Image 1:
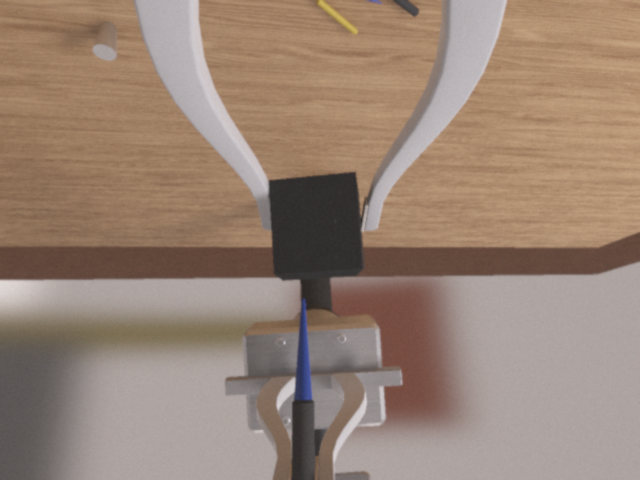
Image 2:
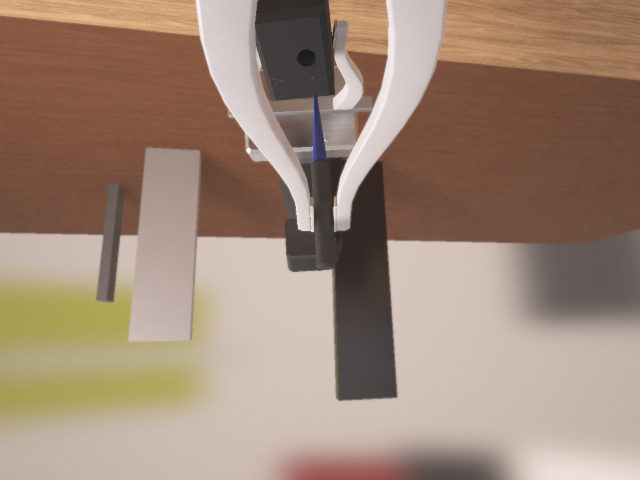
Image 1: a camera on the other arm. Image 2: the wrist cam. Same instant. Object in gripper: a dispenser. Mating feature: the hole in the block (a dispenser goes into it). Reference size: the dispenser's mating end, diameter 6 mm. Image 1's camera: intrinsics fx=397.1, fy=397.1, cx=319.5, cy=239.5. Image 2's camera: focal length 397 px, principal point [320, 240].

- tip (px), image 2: [315, 94]

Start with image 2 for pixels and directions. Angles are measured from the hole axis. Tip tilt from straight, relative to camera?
10.0° toward the camera.

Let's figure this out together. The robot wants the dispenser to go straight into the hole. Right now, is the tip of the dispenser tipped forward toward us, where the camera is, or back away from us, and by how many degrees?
Forward toward us, 10.0 degrees.
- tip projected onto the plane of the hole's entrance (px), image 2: [315, 83]
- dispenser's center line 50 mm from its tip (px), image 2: [322, 204]
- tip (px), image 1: [303, 299]
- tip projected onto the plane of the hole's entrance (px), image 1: [301, 279]
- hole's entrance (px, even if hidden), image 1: [313, 277]
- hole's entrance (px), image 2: [306, 58]

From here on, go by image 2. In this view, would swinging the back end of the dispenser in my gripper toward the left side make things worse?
No

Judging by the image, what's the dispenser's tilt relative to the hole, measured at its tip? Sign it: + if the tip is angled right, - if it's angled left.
-3.3°
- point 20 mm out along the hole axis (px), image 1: [316, 331]
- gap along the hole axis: 6.8 mm

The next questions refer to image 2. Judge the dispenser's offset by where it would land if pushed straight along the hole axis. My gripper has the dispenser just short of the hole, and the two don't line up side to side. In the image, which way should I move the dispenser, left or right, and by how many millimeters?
Left, 3.9 mm

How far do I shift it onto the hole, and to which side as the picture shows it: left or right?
3.9 mm to the left
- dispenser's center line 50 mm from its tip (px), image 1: [303, 459]

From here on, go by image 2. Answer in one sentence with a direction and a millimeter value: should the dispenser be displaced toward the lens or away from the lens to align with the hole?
It should be displaced 12.4 mm toward the lens.
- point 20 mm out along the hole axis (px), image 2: [305, 93]
